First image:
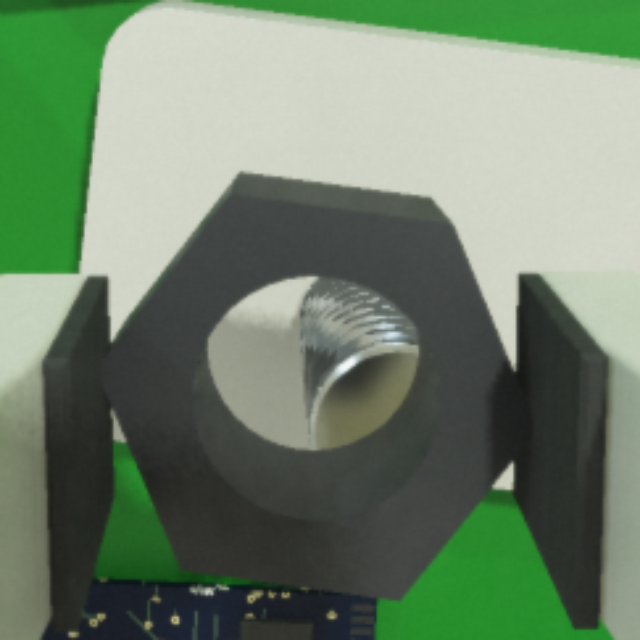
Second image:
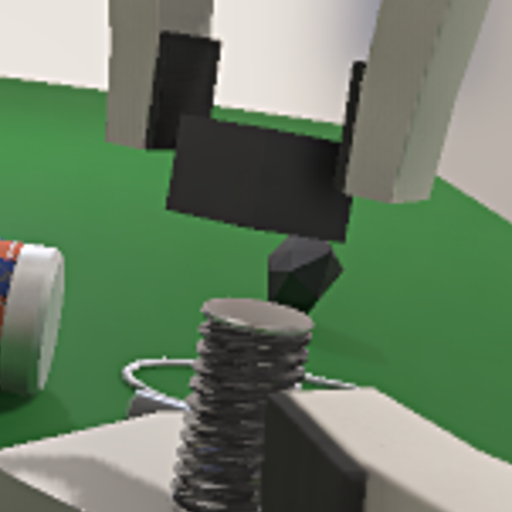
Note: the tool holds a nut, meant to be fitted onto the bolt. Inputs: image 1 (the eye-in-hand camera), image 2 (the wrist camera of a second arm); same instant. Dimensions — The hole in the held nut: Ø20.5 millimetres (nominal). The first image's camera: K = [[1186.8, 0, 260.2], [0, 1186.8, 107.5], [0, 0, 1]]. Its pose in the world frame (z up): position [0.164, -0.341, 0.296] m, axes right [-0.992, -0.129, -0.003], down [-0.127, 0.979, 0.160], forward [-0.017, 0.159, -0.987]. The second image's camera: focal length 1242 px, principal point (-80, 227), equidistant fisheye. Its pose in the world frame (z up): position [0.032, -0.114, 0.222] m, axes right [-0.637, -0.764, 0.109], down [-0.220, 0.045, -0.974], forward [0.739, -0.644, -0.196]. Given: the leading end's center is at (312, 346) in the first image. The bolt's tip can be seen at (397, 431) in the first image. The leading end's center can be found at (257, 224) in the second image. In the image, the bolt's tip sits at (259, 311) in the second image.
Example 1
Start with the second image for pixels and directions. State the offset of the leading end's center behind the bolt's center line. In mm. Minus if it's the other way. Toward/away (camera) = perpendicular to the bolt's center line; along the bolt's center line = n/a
17.0

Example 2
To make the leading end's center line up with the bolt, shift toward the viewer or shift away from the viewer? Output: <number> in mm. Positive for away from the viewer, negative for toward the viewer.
-17.0

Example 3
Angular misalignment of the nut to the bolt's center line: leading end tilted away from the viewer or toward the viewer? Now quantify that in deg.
toward, 6 degrees

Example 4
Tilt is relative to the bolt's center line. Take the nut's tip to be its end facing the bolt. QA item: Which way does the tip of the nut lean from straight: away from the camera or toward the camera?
The tip leans 6° toward the camera.
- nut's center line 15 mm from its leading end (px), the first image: (315, 392)
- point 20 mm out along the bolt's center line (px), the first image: (421, 524)
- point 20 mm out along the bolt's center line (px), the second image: (278, 195)
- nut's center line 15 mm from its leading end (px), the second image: (272, 142)
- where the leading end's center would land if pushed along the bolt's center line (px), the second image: (247, 288)
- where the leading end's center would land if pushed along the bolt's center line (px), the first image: (308, 306)

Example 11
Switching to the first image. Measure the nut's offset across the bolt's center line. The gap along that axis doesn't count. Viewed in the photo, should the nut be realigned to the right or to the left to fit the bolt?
Right

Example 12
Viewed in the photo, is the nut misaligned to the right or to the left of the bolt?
Left
